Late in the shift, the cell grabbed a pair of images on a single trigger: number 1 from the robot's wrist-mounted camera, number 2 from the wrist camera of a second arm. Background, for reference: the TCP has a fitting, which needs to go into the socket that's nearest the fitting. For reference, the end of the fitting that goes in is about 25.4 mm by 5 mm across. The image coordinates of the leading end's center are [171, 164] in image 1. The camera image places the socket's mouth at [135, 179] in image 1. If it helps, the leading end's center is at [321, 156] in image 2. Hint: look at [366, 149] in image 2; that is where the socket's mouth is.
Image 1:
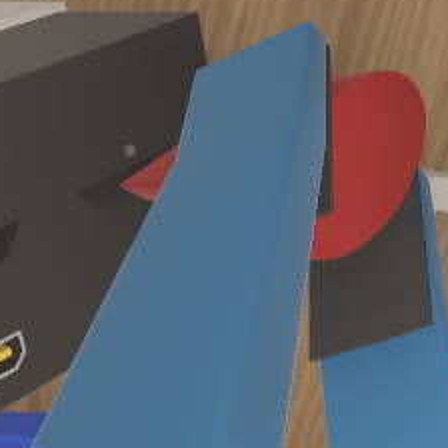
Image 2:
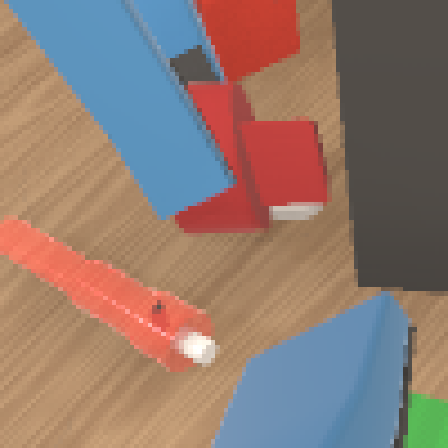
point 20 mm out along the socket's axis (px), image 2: [285, 141]
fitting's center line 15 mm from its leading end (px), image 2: [260, 159]

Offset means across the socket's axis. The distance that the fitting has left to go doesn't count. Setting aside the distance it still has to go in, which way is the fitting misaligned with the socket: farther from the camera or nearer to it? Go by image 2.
Nearer

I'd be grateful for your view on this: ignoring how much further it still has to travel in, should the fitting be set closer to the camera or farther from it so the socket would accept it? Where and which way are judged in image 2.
farther
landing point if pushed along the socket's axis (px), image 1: [131, 158]
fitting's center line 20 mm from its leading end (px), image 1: [268, 162]

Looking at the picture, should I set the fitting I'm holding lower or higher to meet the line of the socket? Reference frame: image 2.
higher

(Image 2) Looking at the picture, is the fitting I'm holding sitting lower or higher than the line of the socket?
lower

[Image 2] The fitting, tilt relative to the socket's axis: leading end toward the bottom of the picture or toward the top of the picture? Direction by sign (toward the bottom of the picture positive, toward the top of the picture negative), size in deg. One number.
-8

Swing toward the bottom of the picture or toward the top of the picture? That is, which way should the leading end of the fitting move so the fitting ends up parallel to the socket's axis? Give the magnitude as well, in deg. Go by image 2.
8° down
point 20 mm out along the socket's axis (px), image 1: [218, 194]
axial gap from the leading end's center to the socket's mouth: 10 mm
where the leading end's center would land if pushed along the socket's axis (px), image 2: [363, 160]

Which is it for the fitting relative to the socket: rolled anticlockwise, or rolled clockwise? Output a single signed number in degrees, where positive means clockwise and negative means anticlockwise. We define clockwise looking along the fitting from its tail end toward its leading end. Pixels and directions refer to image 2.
-5

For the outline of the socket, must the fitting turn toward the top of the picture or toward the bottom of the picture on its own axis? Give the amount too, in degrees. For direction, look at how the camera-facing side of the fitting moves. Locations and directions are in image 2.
5° down

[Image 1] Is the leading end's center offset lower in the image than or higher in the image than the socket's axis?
higher

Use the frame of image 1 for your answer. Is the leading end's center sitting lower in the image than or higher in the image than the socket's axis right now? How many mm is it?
4 mm higher
